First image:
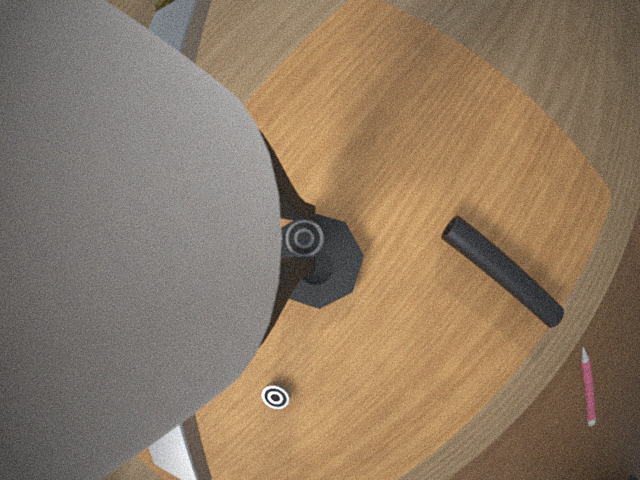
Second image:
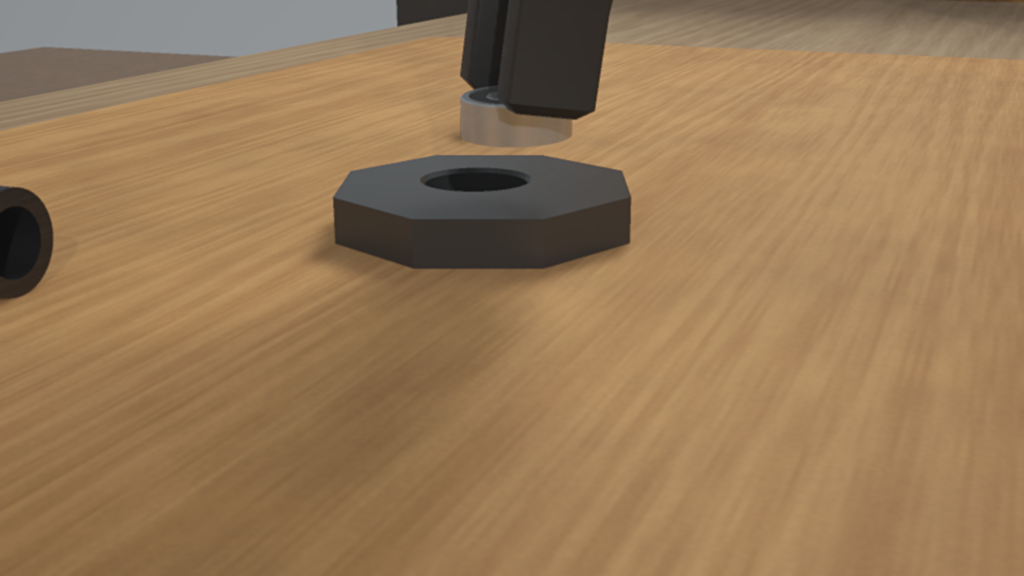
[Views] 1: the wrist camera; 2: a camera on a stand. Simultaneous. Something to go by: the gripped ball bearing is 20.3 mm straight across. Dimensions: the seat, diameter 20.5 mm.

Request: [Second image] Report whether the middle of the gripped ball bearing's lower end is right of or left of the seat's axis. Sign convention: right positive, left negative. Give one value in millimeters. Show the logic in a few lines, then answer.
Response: Leading end at [517, 134], seat at [475, 179]
Gap along the axis ≈ 11.8 mm
Pushed straight in, it lands at [517, 197]
Its miss has a component of 41.1 px right
Scale that way ≈ 5.21 px/mm
Offset = 41.1 / 5.21 = 7.9 mm
Answer: +7.9

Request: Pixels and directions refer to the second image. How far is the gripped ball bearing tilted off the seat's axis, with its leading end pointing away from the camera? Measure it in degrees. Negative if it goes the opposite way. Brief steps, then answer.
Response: If it were straight, the gripped ball bearing would be seen about 80° from end-on
It's seen about 77° from end-on
Its tail end leans 80 - 77 = 3° toward the camera, so its leading end points away from the camera
Answer: +3

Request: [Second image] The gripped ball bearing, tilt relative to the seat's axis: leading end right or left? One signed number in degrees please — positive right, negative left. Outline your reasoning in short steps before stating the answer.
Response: Leading end at [517, 134]
10 mm back along its center line: [515, 79]
If it were straight, that would be at [516, 79]
The difference has a component of 1.0 px left
At about 5.56 px/mm, that's 1.0 / 5.56 = 0.2 mm
Its tail end leans asin(0.2 / 10) = 1° that way, so its leading end points right
Answer: +1

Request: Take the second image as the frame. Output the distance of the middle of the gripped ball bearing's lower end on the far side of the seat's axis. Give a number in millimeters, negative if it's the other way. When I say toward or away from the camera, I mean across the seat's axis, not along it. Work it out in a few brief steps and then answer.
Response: Leading end at [517, 134], seat at [475, 179]
Gap along the axis ≈ 11.8 mm
Pushed straight in, it lands at [517, 197]
Its miss has a component of 18.7 px toward the camera
Scale that way ≈ 1.18 px/mm
Offset = 18.7 / 1.18 = 15.8 mm
Answer: -15.8

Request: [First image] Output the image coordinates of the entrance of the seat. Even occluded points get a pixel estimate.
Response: [315, 267]

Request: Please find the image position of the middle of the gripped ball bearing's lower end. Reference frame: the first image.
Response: [306, 238]

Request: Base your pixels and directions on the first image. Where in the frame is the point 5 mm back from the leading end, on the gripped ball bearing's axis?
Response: [304, 238]

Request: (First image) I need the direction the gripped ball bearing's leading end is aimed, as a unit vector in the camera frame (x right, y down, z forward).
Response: [0.11, 0.03, 0.99]

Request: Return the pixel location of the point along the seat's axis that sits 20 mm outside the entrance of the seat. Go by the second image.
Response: [474, 77]

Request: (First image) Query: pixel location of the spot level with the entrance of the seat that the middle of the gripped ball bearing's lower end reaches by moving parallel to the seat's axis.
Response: [309, 238]

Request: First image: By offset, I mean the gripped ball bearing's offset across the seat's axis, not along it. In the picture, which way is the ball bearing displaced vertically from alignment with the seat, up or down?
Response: Up

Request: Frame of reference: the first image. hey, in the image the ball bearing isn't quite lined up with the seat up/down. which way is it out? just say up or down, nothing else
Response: up
